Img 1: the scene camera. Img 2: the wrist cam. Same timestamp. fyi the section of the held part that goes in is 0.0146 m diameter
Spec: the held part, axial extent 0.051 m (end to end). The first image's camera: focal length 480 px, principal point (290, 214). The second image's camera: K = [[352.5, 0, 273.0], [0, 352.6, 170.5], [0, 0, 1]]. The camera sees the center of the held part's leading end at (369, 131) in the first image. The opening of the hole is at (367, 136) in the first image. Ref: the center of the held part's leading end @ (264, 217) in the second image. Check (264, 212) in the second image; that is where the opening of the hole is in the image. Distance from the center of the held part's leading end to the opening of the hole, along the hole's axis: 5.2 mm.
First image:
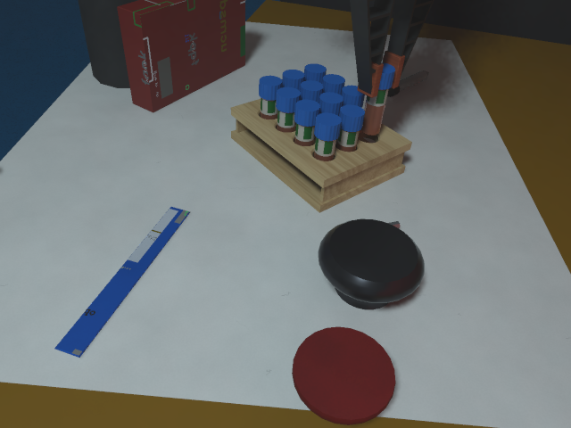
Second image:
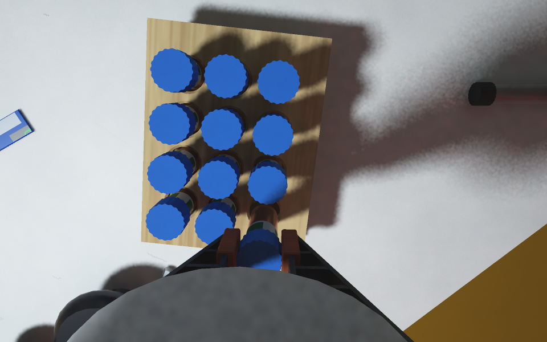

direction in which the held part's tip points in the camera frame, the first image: [-0.06, 0.75, 0.66]
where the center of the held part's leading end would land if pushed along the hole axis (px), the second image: (264, 213)
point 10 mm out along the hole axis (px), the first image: (370, 125)
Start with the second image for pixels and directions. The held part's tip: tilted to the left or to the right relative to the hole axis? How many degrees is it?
0°
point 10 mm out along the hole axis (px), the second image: (263, 218)
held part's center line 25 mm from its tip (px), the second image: (261, 235)
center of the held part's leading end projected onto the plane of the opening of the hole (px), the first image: (368, 136)
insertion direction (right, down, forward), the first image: [-0.07, 0.75, 0.66]
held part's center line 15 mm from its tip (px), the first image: (373, 113)
